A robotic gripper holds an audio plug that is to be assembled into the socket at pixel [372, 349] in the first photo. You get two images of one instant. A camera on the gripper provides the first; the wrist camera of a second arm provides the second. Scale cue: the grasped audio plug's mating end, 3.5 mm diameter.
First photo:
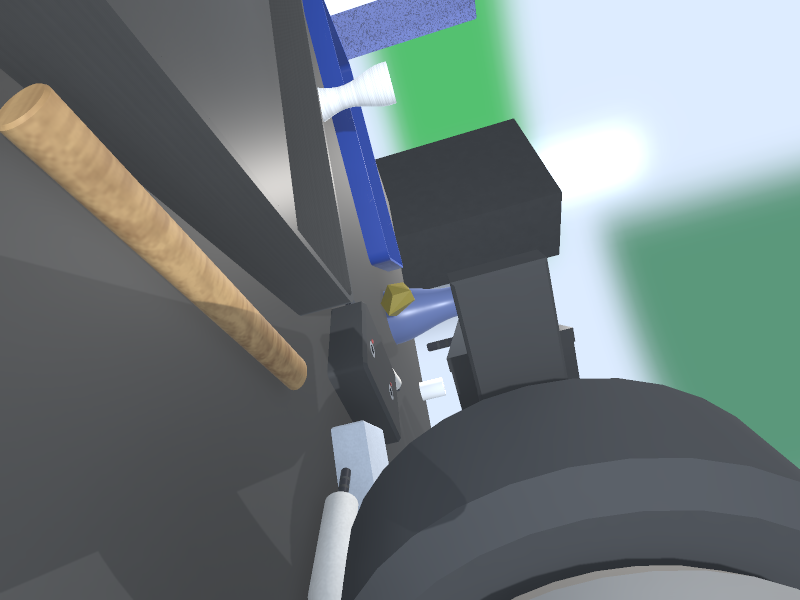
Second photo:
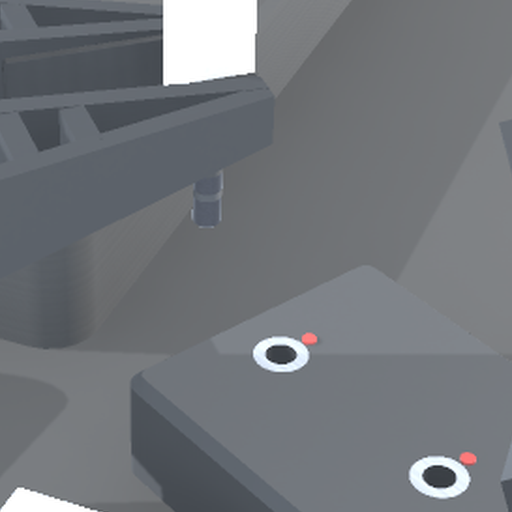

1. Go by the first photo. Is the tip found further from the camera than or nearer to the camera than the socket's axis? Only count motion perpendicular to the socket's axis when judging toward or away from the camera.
Nearer

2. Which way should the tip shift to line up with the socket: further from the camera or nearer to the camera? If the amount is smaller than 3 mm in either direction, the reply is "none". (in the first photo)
Further

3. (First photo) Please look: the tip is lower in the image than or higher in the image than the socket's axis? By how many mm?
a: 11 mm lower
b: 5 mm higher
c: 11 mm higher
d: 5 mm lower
d

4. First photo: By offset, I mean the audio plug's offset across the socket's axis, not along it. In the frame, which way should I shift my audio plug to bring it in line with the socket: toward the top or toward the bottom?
top
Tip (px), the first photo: (427, 347)
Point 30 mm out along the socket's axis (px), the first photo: (439, 332)
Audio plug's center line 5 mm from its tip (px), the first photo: (439, 344)
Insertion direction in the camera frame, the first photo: [-0.96, 0.25, 0.10]
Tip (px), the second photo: (206, 222)
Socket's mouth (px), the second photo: (281, 354)
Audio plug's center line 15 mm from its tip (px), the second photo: (208, 118)
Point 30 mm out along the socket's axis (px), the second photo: (290, 165)
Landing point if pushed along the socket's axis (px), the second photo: (204, 373)
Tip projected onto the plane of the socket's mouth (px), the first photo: (371, 361)

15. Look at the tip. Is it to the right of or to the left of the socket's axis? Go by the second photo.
Left

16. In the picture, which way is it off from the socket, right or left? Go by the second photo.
left

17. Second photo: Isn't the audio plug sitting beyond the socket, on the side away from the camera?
No

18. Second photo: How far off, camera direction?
4 mm too close to the camera.

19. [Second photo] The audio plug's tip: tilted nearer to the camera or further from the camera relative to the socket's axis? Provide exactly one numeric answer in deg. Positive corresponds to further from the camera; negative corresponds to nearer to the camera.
0
